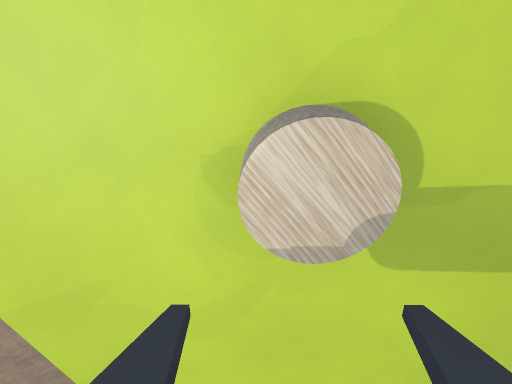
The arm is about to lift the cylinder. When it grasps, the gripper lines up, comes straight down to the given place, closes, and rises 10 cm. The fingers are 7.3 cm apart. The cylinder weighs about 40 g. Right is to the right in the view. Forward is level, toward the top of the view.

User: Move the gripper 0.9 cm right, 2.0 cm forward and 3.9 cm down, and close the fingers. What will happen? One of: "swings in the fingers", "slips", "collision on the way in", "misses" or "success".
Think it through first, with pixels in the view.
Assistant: Open fingertips: (225, 207) and (399, 206)
Their height above the table: 1.2 cm
Way in: clear.
The fingers overlap it by 1.0 cm from their tips.
Width at the pads: 6.0 cm
Once gripped, the pads press on it about 10° from head-on.
Weight: about 40 g
Center of mass: (314, 186), 0.9 cm horizontally from the middle of where it's gripped
The pads can hold that.
Answer: success

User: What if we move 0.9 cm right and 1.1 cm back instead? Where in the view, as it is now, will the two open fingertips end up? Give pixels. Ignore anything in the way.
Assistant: (218, 333) and (423, 334)

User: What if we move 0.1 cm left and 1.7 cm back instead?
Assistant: (191, 344) and (392, 345)

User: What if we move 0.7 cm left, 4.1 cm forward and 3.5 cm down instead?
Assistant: (181, 161) and (370, 159)

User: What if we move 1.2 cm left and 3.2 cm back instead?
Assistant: (166, 371) and (355, 373)

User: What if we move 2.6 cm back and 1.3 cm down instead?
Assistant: (201, 333) and (379, 334)
